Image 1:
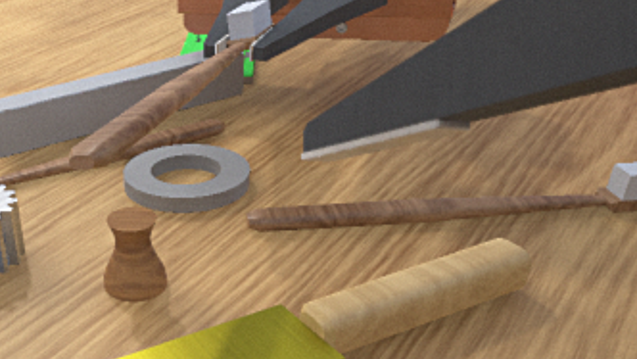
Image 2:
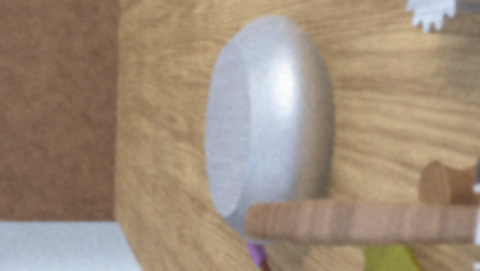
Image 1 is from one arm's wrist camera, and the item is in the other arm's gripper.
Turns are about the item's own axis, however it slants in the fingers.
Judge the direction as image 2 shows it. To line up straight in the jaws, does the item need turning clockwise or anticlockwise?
Anticlockwise
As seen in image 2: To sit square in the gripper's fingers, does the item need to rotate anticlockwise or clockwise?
Anticlockwise
